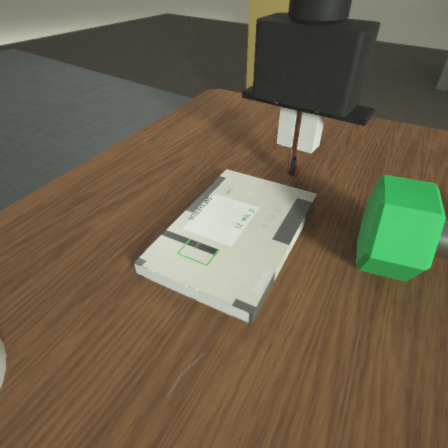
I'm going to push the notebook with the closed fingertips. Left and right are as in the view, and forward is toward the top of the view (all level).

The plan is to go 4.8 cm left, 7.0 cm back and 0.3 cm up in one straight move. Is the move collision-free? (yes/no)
no
